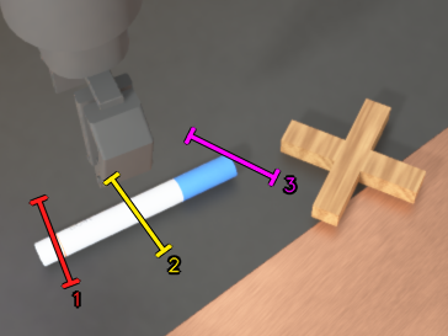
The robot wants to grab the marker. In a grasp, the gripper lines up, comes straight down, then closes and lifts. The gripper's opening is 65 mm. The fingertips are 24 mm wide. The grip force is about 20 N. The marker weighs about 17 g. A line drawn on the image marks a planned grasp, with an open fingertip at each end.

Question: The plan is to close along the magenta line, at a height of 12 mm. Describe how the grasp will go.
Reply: It slips out of the fingers as they lift.
